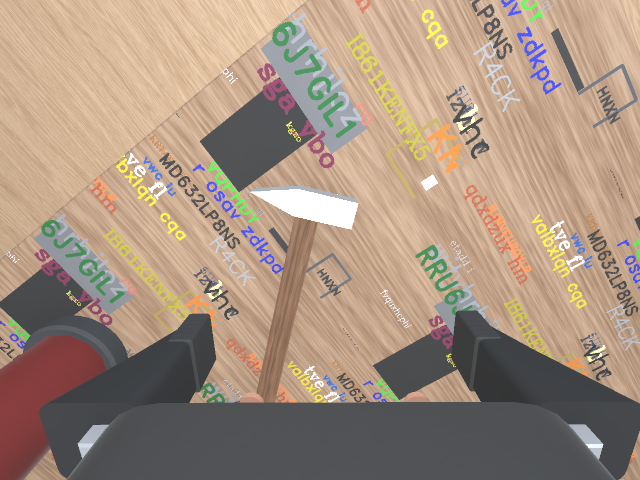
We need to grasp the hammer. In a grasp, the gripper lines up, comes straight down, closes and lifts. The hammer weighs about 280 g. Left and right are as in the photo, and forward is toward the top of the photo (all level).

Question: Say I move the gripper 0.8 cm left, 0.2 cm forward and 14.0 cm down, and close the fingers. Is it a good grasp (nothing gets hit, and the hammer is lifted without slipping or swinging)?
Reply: No.

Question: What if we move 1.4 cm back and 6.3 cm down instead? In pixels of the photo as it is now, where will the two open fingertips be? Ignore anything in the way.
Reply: [253, 295] and [408, 292]

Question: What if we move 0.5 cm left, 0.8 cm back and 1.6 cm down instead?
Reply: [216, 331] and [424, 329]
